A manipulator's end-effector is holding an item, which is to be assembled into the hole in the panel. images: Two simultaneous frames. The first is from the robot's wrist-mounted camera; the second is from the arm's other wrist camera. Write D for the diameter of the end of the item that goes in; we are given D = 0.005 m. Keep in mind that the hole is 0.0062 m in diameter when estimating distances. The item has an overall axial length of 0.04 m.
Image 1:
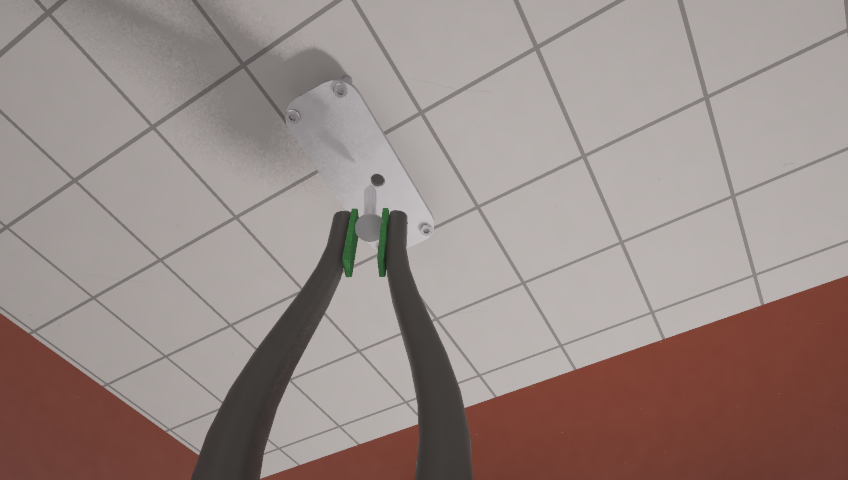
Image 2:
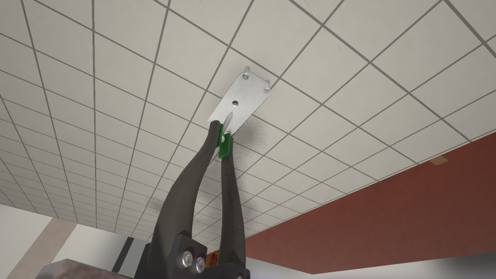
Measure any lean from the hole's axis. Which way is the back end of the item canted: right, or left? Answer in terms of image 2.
It's canted left.
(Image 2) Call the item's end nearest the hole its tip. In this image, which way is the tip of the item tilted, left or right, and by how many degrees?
Right, 8 degrees
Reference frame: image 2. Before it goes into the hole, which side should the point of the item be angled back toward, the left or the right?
It should be angled back toward the left.
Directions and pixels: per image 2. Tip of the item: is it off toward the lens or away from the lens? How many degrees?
Away from the lens, 3°
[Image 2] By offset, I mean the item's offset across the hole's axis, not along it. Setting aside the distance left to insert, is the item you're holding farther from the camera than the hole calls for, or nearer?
Farther
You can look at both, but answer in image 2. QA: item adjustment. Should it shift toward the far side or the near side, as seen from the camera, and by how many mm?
Near side, 3.1 mm
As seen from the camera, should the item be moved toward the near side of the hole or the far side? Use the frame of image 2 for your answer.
near
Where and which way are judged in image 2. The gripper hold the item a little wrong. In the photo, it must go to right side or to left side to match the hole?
Right side
